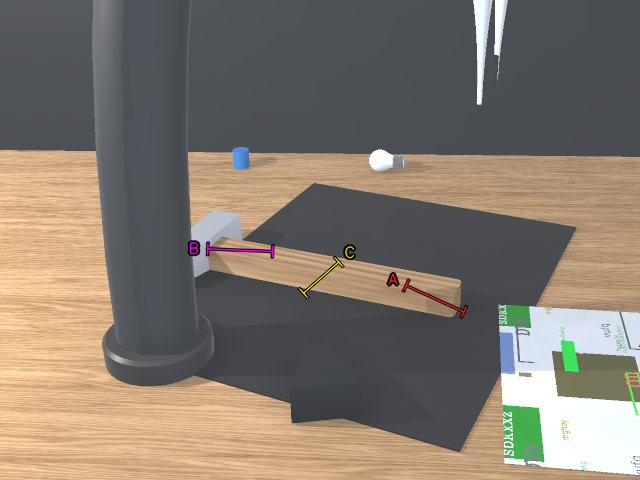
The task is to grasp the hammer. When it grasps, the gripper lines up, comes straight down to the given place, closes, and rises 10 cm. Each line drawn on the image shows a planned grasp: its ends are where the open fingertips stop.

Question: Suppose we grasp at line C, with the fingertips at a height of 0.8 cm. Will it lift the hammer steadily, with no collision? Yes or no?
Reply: No
